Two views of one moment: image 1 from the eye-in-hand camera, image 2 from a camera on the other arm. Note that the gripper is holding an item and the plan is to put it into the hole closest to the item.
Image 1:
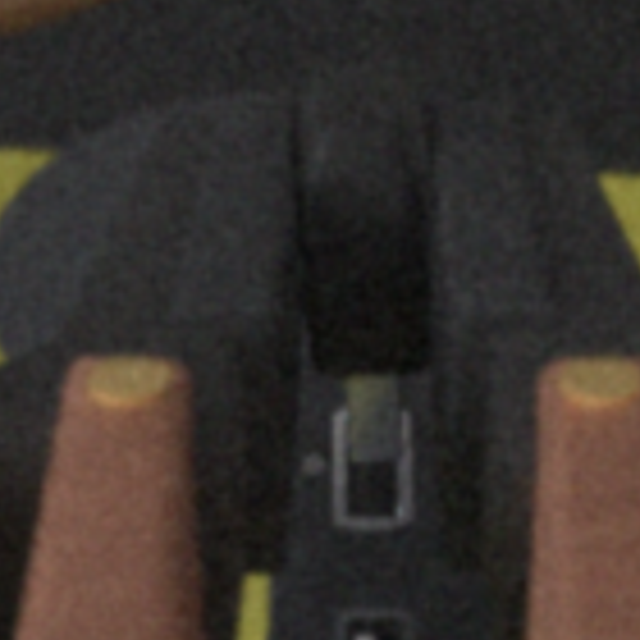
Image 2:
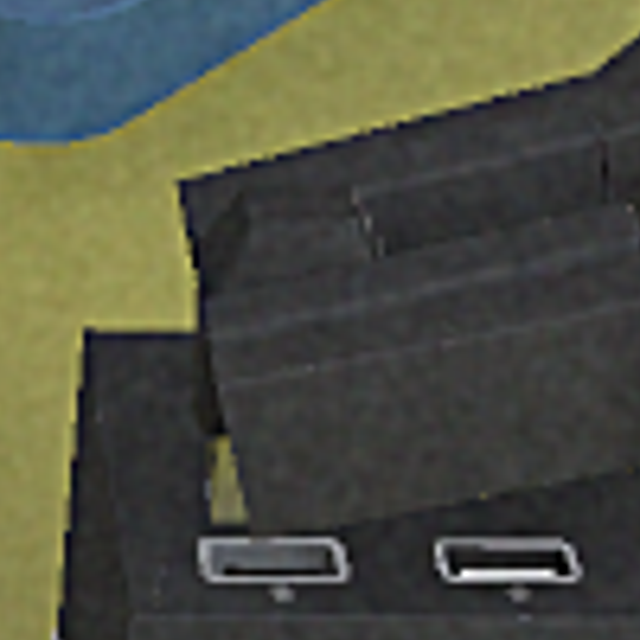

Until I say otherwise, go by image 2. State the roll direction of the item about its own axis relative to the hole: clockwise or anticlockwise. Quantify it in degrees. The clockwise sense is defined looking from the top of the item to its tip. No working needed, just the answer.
1 deg clockwise

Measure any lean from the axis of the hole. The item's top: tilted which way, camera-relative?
Toward the camera.

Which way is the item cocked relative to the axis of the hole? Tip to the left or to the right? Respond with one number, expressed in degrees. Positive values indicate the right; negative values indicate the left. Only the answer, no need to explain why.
2

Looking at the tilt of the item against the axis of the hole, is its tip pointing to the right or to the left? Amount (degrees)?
2 deg right

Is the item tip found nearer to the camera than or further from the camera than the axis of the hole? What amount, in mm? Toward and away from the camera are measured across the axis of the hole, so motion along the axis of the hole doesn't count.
0.3 mm further

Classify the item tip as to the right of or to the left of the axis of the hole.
left

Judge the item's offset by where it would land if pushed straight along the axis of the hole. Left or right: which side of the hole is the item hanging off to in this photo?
left
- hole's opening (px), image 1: (372, 465)
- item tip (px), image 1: (377, 414)
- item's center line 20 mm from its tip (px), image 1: (366, 242)
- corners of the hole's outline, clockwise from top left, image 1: (344, 416), (397, 415), (401, 518), (344, 518)
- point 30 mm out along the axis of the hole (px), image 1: (369, 220)
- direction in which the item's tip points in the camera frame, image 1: [0.05, 0.88, 0.48]
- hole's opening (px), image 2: (273, 560)
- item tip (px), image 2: (268, 507)
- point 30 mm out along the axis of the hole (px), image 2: (311, 299)
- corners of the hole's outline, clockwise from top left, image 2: (206, 544), (332, 544), (339, 576), (212, 575)
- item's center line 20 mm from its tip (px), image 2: (286, 338)
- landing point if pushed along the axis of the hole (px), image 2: (261, 556)
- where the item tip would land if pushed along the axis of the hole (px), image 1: (377, 457)

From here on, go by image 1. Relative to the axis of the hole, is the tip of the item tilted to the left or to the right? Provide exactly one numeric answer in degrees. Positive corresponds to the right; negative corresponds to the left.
2

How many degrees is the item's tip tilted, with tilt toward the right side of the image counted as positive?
2°
